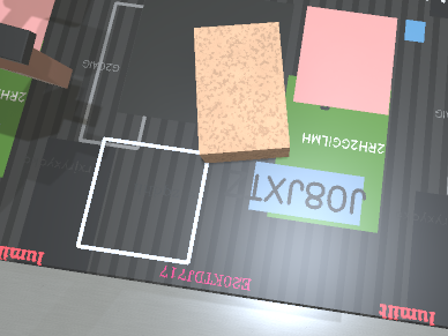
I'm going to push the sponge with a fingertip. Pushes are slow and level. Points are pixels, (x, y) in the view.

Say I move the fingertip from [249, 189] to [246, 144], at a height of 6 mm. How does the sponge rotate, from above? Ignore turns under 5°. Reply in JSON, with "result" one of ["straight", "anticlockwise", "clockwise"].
{"result": "straight"}
